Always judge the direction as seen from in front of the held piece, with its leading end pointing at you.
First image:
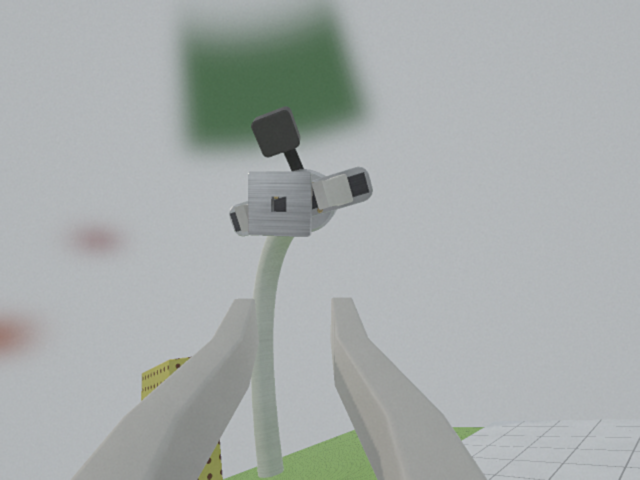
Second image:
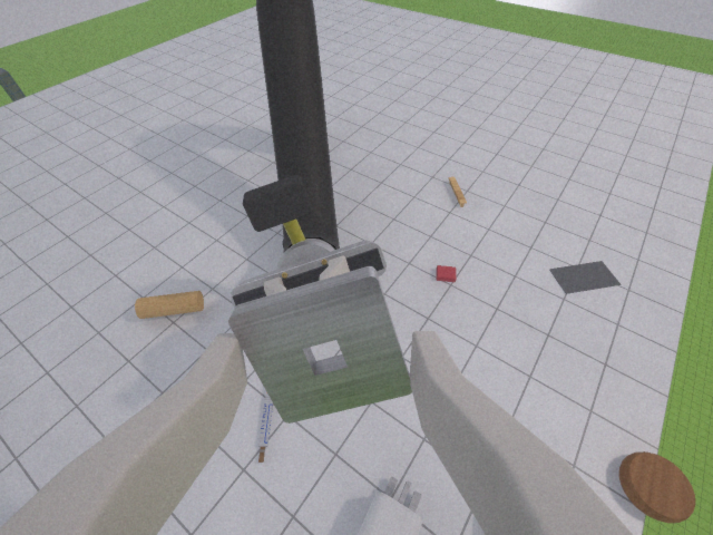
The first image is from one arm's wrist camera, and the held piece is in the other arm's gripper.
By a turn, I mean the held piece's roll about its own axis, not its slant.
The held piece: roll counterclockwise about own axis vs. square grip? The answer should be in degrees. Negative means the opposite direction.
-17.4
